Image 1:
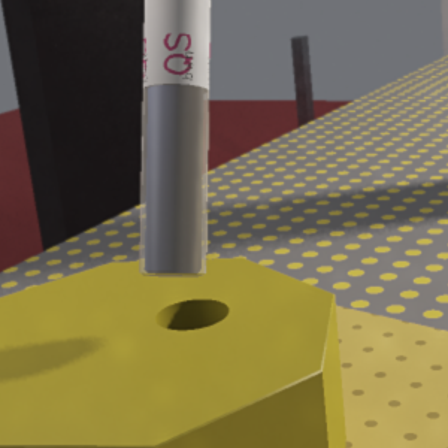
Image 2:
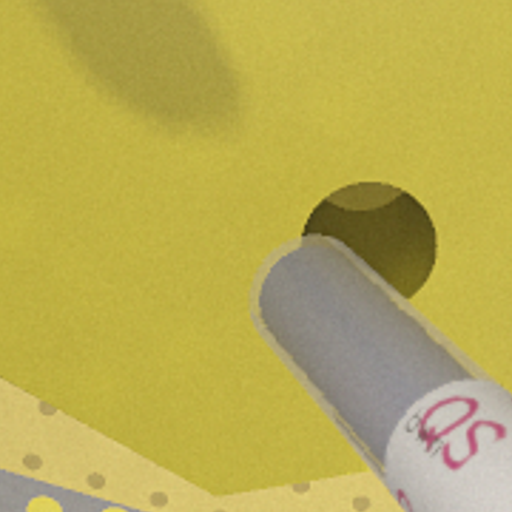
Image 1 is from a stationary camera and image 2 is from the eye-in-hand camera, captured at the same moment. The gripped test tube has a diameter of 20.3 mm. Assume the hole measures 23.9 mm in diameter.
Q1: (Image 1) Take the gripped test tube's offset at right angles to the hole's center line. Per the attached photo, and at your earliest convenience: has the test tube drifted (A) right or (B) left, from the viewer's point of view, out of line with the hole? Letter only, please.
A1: B
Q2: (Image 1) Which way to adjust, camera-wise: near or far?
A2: Far.
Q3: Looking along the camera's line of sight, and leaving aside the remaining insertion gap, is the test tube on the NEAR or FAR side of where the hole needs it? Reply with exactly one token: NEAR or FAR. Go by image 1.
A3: NEAR
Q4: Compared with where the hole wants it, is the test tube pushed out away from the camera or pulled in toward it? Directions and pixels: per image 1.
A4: Pulled in
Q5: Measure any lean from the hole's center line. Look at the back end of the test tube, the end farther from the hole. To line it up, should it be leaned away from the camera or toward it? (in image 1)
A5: Toward it
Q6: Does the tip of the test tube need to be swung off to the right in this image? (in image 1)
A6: Yes.
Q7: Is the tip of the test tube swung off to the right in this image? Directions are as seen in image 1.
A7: No.
